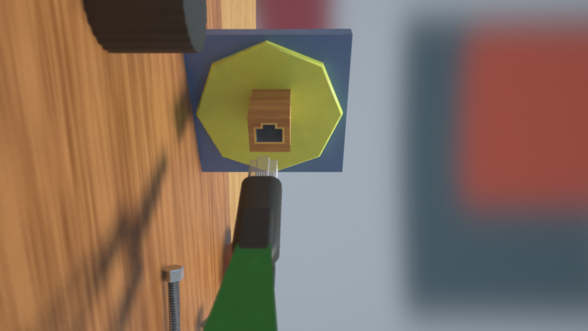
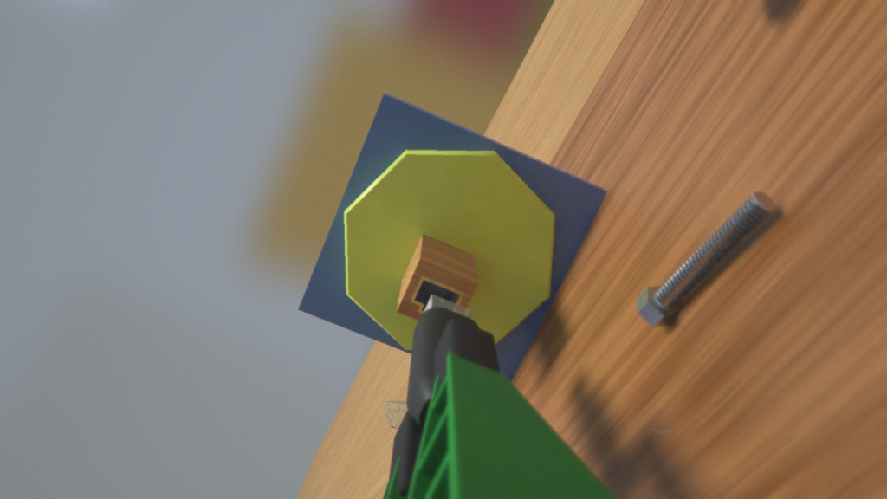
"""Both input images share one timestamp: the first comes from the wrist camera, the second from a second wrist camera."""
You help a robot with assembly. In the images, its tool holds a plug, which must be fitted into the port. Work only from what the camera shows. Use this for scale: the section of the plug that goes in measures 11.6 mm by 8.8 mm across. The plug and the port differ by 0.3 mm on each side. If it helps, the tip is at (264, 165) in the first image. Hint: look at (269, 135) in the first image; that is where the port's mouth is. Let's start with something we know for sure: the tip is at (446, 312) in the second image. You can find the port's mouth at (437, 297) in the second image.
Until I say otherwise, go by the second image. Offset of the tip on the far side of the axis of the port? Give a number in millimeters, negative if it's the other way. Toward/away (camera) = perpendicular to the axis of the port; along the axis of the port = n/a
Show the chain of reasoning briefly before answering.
The second image: tip at (446, 312), port at (437, 297)
The first image: tip at (264, 165), port at (269, 135)
Let g be the gap along the axis, d the offset away from the second image's camera, and s the offset to the right in the second image
s ≈ 2.7 mm
In the second image it looks 4.0 mm out along the axis: 0.35 g + 0.94 d - 0.02 s = 4.0
In the first image it looks 13.2 mm out along the axis: 0.54 g - 0.73 d + 0.42 s = 13.2
Solving: g = 18.7 mm, d = -2.7 mm
Answer: -2.7
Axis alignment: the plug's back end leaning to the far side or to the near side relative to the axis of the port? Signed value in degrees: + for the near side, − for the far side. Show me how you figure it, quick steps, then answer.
If it were straight, the plug would be seen about 22° from end-on
It's seen about 22° from end-on
Its back end leans 22 - 22 = 0°
Answer: 0
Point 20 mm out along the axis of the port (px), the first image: (266, 160)
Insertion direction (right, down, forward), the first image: [0.01, -0.59, 0.81]
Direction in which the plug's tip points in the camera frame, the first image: [0.01, -0.59, 0.81]
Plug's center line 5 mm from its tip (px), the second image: (446, 319)
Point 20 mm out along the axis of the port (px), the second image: (436, 322)
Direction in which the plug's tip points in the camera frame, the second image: [0.00, -0.28, 0.96]
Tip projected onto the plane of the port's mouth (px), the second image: (446, 289)
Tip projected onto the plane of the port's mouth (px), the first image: (266, 141)
